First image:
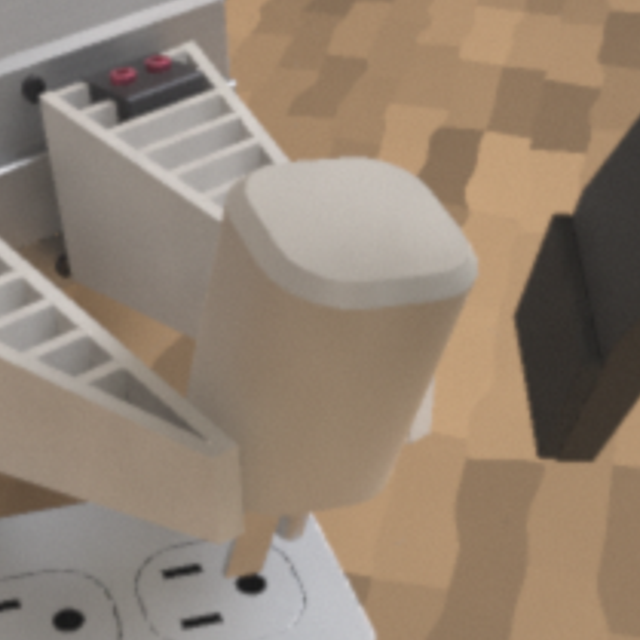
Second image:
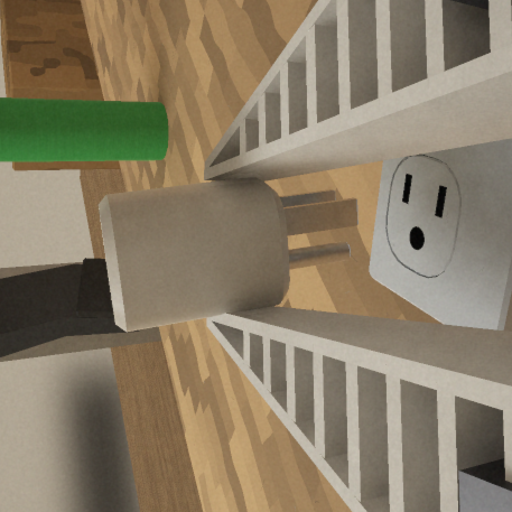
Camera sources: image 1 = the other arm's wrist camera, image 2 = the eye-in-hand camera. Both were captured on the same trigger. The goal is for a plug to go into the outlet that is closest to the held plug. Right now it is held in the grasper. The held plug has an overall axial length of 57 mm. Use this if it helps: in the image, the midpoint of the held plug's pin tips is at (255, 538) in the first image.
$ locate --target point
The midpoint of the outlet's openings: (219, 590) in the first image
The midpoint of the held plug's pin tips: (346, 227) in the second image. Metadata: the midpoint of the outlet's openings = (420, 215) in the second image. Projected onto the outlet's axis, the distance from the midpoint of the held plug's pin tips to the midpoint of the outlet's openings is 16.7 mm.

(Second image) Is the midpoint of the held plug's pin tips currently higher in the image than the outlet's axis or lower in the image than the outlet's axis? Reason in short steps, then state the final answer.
Leading end at (346, 227), outlet at (420, 215)
Gap along the axis ≈ 16.7 mm
Pushed straight in, it lands at (403, 223)
Its miss has a component of 7.0 px toward the bottom of the picture
Scale that way ≈ 4.03 px/mm
Offset = 7.0 / 4.03 = 1.7 mm
Answer: lower
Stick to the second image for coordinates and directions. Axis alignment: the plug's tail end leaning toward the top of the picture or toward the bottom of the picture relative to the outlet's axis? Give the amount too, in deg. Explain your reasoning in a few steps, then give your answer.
Leading end at (346, 227)
50 mm back along its center line: (139, 257)
If it were straight, that would be at (142, 240)
The difference has a component of 18.3 px toward the bottom of the picture
At about 4.63 px/mm, that's 18.3 / 4.63 = 4.0 mm
Its tail end leans asin(4.0 / 50) = 5° that way, so its leading end points toward the top of the picture
Answer: down, 5 degrees
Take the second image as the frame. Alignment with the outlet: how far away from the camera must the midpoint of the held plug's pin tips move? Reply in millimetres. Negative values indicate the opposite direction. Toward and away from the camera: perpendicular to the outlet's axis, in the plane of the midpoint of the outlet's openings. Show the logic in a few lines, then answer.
The second image: leading end at (346, 227), outlet at (420, 215)
The first image: leading end at (255, 538), outlet at (219, 590)
Let g be the gap along the axis, d the offset away from the second image's camera, and s the offset downward in the second image
s ≈ 1.7 mm
In the second image it looks 17.3 mm out along the axis: 0.78 g + 0.62 d = 17.3
In the first image it looks 8.6 mm out along the axis: 0.7 g - 0.57 d + 0.43 s = 8.6
Solving: g = 16.8 mm, d = 6.8 mm
Answer: -6.8
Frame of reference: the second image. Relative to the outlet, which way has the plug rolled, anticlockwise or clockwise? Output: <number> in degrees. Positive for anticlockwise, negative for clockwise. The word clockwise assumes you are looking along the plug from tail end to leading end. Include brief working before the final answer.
Across its leading end, its midline runs from (345, 193) to (348, 259)
Matched to the outlet, that would run from (346, 194) to (346, 258)
So it's rolled about 5° anticlockwise
Answer: +5
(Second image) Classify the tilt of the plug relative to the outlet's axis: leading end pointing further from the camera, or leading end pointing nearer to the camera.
nearer
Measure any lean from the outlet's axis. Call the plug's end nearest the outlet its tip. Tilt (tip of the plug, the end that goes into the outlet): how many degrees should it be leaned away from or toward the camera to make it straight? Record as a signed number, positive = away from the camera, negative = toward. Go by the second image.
9°
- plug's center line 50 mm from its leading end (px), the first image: (340, 268)
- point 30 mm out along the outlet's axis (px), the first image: (225, 454)
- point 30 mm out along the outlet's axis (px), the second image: (311, 221)
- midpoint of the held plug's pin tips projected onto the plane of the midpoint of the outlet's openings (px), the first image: (250, 609)
